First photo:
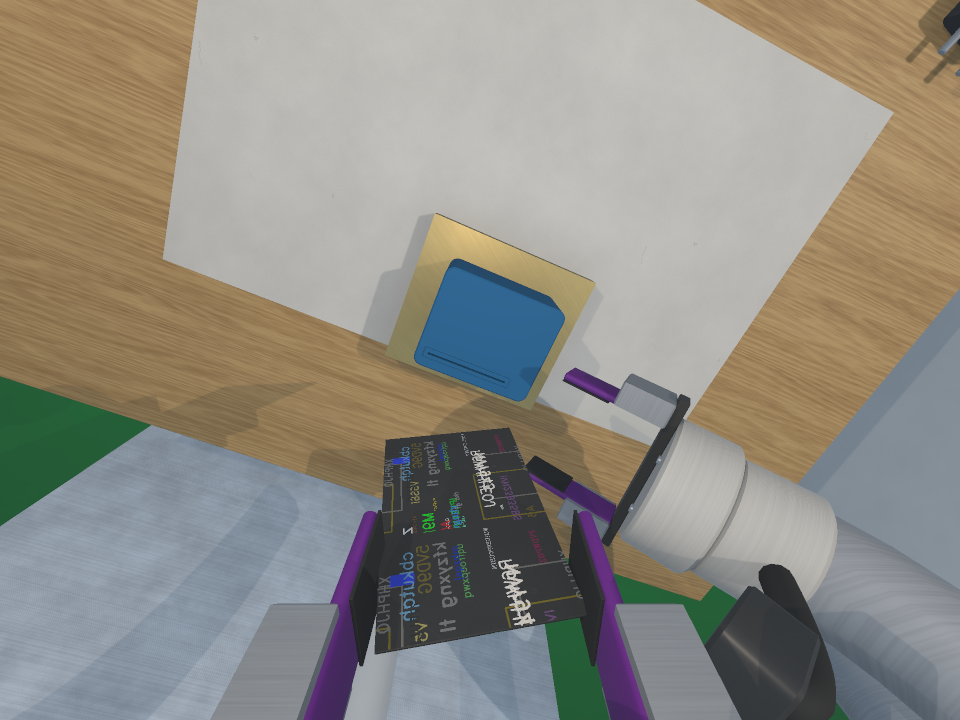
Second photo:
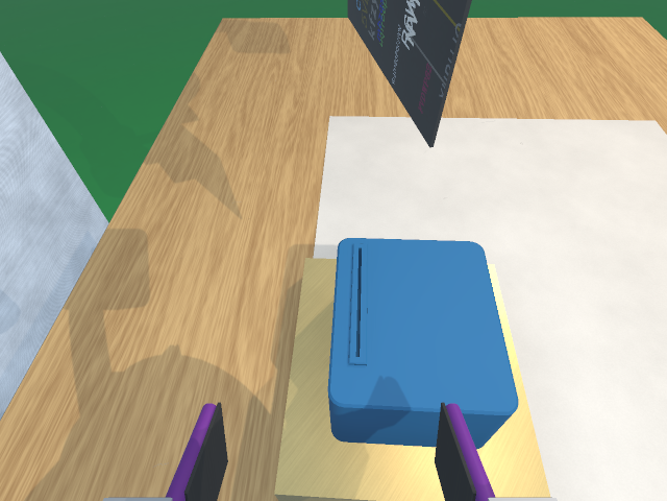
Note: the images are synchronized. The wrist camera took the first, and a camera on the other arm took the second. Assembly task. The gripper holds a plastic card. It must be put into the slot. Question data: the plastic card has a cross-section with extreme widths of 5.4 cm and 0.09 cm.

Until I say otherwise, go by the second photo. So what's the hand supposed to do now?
Swing the plastic card's tail end 11° away from the camera, pivoting on its tip. Twist it 23° clockwise, as seen from its tail end. Shift the plastic card 3.9 mm left and 7.2 mm toward the camera. Then push it straight in.
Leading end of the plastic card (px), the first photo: (448, 434)
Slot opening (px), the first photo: (466, 368)
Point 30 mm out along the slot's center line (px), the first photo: (465, 387)
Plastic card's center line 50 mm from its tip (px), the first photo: (465, 522)
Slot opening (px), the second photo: (359, 296)
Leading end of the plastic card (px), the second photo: (385, 74)
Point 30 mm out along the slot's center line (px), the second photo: (361, 251)
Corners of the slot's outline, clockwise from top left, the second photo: (358, 249), (361, 249), (359, 354), (356, 354)
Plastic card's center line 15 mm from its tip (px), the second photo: (390, 18)
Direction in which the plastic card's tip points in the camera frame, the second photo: [0.03, 0.49, 0.87]
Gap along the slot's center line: 93.4 mm
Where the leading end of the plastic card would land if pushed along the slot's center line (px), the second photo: (369, 283)
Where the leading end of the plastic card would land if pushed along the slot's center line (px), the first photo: (459, 358)
